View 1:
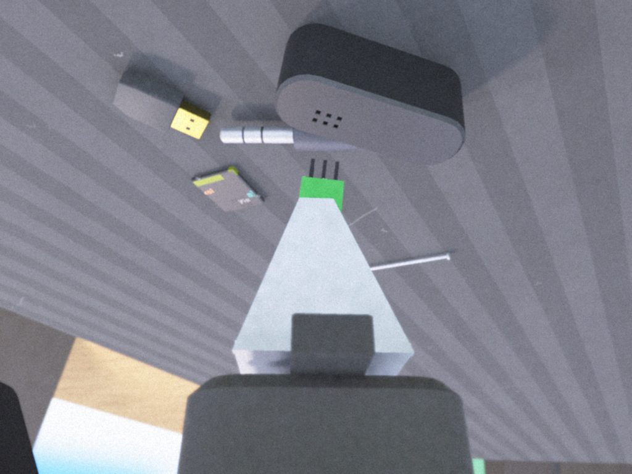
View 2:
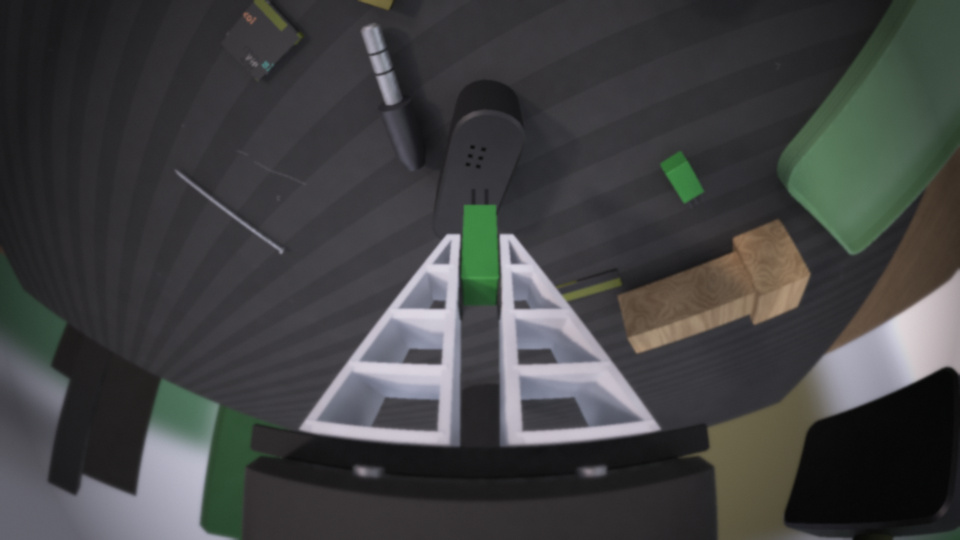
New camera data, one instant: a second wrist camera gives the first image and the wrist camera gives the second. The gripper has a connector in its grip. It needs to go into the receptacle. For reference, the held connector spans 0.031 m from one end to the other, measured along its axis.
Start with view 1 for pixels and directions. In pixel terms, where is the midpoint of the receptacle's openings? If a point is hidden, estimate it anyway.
(327, 119)
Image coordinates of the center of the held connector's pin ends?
(324, 165)
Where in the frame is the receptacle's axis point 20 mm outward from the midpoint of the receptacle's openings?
(321, 168)
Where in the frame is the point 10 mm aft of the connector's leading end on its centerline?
(321, 192)
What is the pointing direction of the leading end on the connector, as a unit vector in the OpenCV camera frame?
[0.10, -0.84, 0.53]
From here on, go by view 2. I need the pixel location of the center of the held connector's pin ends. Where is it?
(479, 200)
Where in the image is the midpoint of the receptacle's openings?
(475, 157)
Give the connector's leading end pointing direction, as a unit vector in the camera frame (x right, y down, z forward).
[0.00, -0.80, 0.60]
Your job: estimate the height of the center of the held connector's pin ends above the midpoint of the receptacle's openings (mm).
20 mm
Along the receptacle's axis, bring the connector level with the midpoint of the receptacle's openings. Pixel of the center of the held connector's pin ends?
(479, 159)
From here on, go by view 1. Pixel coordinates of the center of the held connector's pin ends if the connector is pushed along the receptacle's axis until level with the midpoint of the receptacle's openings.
(330, 116)
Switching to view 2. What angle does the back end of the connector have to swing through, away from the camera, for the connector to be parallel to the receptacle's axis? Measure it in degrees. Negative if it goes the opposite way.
0
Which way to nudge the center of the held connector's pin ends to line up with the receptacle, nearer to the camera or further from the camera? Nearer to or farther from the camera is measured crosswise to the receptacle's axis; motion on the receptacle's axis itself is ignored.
Nearer
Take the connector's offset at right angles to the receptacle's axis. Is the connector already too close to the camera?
No
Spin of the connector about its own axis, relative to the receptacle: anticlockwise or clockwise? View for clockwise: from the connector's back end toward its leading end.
Anticlockwise
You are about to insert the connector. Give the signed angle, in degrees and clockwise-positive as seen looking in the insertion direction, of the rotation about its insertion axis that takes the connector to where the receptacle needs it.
+14°
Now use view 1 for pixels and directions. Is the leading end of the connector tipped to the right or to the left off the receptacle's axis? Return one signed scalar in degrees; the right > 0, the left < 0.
0
